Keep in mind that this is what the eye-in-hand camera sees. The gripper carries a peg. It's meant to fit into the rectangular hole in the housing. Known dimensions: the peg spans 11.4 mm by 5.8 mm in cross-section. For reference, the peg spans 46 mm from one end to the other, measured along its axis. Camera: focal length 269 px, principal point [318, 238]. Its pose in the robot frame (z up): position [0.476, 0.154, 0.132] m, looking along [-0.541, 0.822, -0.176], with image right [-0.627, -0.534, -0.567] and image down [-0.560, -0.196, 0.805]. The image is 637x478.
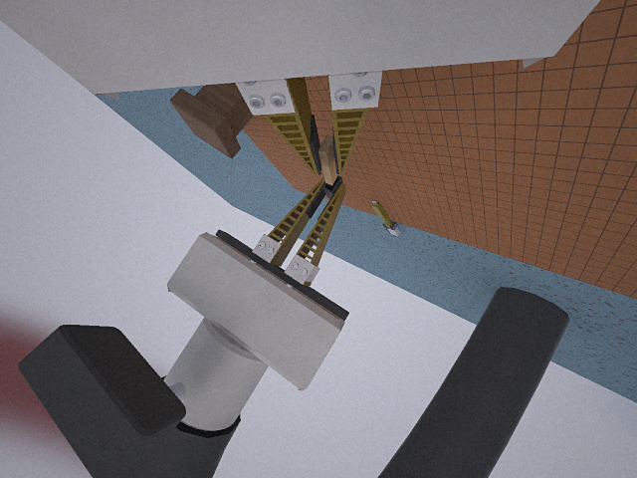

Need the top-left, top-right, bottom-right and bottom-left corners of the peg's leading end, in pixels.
[332, 170], [339, 172], [332, 185], [325, 182]
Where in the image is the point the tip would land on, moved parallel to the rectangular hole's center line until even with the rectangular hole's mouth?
[334, 184]
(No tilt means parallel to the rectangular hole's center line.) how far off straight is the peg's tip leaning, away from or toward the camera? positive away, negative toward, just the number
-3°
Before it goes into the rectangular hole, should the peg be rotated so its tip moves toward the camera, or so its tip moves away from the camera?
It should be rotated so its tip moves away from the camera.
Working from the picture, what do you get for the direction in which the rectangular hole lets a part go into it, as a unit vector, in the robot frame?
[-0.72, 0.68, -0.16]
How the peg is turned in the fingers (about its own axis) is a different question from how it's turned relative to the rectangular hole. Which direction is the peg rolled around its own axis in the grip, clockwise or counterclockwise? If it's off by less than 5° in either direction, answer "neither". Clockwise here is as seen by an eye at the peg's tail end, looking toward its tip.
clockwise
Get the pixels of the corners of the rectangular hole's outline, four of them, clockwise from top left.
[332, 173], [340, 177], [331, 191], [324, 187]
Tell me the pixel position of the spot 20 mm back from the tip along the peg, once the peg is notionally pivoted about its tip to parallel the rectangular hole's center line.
[328, 167]
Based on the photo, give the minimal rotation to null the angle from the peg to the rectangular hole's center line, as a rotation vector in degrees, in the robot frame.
[-4, -4, 0]
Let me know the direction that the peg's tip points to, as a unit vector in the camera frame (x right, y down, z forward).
[0.12, 0.21, 0.97]
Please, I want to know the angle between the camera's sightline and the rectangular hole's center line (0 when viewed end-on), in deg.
21°
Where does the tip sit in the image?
[332, 177]
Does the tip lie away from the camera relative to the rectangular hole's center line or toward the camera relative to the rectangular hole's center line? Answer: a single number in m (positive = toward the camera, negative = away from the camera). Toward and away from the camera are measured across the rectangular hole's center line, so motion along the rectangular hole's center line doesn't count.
+0.002
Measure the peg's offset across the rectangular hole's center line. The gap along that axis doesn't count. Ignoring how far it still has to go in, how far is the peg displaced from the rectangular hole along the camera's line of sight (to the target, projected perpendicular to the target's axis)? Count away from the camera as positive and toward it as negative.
-2 mm
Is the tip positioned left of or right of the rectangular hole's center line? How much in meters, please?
right, 0.001 m
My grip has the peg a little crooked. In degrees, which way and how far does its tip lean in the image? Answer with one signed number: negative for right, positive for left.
4°
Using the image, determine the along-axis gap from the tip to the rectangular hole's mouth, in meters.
0.015 m
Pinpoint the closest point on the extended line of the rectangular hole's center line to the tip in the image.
[329, 175]
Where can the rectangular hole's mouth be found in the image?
[332, 182]
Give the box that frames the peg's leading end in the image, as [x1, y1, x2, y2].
[325, 170, 339, 185]
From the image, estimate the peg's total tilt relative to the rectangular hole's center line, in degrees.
5°
